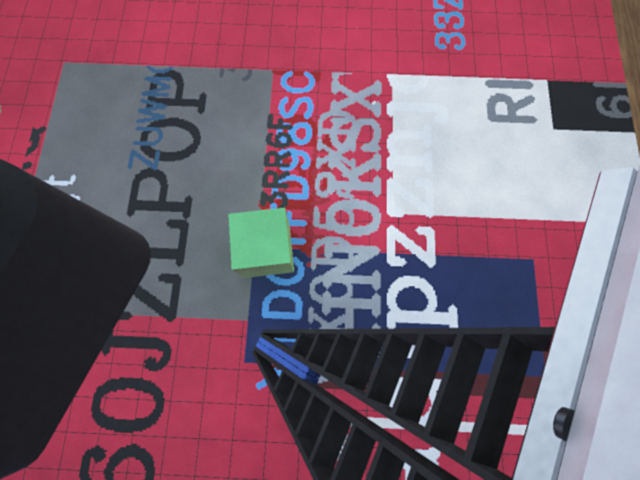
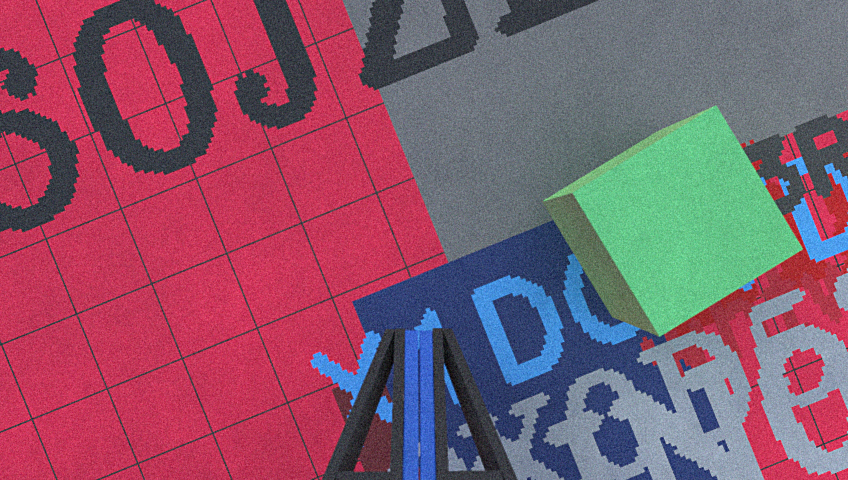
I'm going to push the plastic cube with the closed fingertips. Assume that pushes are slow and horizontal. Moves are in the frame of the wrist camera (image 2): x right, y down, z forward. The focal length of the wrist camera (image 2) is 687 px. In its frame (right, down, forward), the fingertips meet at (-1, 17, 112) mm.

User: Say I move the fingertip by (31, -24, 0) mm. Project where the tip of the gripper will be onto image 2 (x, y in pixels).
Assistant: (608, 197)

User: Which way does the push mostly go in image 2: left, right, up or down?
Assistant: right

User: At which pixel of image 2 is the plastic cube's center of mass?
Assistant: (658, 222)

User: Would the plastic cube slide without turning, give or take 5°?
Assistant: No

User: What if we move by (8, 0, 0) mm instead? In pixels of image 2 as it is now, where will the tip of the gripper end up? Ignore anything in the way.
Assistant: (469, 342)

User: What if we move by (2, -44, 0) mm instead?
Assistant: (429, 71)
